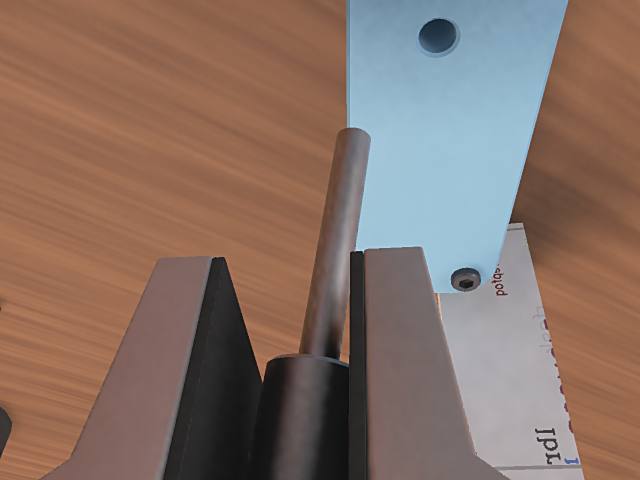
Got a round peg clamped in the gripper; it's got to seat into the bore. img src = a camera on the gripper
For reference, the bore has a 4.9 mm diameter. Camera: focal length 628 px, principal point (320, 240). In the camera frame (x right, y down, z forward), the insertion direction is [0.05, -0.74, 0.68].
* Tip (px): (354, 136)
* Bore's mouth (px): (437, 38)
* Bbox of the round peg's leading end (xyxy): [337, 126, 371, 147]
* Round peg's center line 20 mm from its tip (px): (329, 291)
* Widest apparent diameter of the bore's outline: 39 px
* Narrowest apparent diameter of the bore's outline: 33 px
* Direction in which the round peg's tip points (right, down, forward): [0.15, -0.88, 0.46]

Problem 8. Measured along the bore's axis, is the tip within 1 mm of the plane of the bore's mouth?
No
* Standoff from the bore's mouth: 16 mm

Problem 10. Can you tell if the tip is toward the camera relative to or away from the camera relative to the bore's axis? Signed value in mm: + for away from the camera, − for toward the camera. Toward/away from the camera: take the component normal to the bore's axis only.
2

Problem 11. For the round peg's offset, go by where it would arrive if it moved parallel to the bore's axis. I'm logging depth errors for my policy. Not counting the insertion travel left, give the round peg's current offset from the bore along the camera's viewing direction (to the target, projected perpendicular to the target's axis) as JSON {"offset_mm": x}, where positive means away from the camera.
{"offset_mm": 2}

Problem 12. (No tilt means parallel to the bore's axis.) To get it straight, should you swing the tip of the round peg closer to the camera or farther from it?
farther

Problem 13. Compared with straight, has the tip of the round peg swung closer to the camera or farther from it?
closer

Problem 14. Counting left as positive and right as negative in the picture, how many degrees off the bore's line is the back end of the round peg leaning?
8°

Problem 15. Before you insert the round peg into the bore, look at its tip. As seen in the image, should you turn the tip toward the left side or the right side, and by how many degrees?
The left side, 8 degrees

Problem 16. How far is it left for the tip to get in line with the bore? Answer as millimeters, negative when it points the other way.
-11

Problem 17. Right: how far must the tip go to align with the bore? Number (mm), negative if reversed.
11
